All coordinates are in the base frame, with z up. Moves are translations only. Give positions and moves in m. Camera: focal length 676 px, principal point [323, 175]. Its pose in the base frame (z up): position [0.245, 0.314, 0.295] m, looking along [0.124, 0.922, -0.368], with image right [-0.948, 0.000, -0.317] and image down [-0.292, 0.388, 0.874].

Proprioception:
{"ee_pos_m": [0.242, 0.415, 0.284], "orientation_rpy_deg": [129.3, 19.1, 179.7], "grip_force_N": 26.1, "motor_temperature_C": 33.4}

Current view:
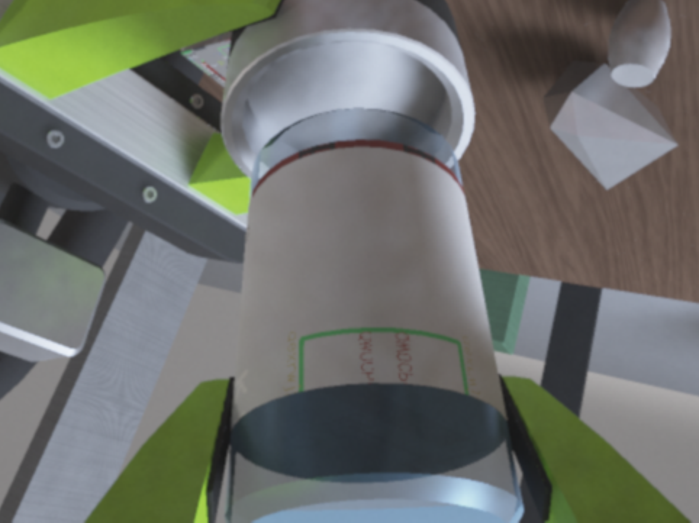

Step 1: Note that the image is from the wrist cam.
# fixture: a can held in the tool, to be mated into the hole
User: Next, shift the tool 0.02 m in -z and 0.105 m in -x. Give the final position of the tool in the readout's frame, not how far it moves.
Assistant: [0.137, 0.415, 0.264]
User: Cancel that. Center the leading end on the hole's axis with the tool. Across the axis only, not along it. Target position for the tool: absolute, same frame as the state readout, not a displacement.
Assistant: [0.243, 0.416, 0.285]
